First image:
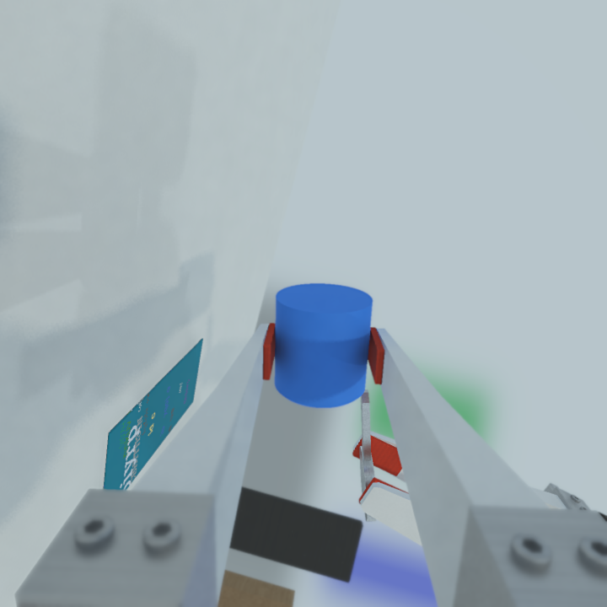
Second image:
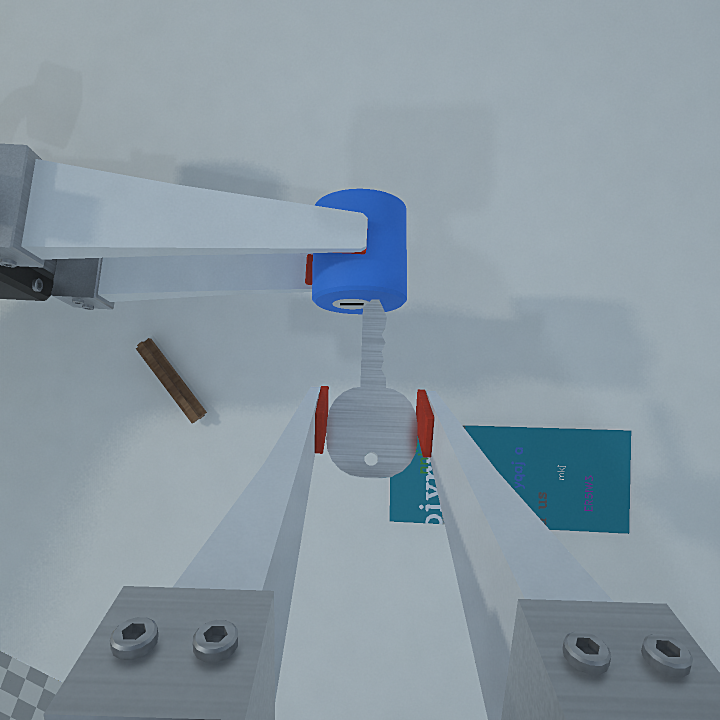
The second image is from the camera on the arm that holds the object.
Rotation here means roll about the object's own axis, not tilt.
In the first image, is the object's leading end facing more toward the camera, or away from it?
toward

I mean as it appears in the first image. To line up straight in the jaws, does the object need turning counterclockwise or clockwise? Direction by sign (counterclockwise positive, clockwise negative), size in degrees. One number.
0.0

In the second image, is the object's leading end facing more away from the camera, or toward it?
away
